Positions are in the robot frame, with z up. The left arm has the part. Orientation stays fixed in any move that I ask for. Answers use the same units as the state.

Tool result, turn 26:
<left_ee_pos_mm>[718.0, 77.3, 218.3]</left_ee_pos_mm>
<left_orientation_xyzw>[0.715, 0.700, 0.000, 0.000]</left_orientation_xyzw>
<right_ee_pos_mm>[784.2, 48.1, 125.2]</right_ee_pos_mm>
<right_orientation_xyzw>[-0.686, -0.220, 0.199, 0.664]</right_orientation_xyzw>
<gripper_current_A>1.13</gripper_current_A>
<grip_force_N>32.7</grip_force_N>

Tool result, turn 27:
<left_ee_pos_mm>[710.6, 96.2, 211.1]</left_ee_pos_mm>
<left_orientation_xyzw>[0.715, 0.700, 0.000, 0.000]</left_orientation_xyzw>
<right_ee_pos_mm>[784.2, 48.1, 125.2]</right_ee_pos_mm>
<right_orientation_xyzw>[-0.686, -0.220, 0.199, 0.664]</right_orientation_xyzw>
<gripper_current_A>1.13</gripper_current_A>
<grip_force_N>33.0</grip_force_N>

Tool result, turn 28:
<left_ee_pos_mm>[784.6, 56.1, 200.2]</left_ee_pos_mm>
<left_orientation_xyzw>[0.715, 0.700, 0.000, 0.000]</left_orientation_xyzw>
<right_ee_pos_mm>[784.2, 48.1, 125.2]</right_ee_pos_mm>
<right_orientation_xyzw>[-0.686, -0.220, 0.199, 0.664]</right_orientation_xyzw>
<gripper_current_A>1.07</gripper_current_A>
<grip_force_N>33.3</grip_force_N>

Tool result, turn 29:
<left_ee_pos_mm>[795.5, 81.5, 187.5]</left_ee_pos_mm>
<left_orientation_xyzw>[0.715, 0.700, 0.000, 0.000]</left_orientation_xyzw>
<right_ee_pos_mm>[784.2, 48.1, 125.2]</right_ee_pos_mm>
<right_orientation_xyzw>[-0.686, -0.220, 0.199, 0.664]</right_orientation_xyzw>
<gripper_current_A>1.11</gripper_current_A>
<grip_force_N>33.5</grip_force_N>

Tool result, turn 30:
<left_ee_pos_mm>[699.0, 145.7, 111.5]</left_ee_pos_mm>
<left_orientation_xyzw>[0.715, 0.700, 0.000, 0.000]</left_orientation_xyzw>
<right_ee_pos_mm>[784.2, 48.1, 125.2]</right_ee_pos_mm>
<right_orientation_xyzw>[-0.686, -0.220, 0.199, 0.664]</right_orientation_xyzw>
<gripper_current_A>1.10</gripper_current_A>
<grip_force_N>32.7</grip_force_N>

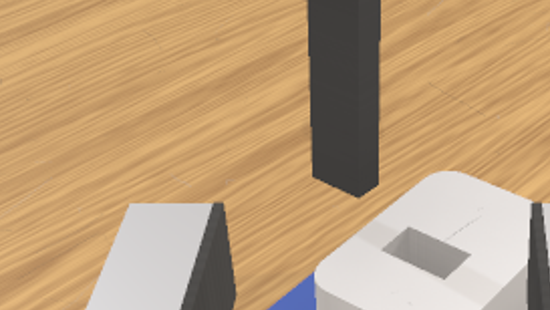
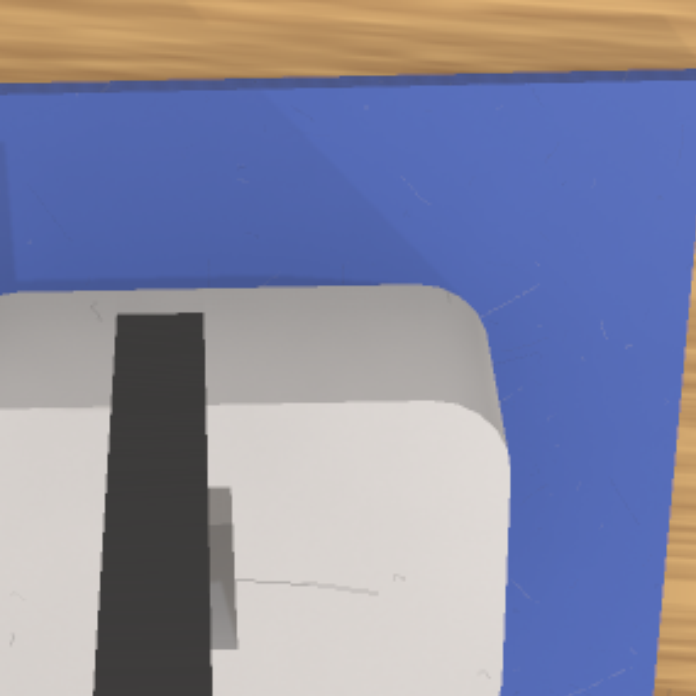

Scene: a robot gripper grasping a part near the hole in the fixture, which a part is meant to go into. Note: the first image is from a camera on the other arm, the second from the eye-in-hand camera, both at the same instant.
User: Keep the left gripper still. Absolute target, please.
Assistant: [699.0, 145.7, 111.5]
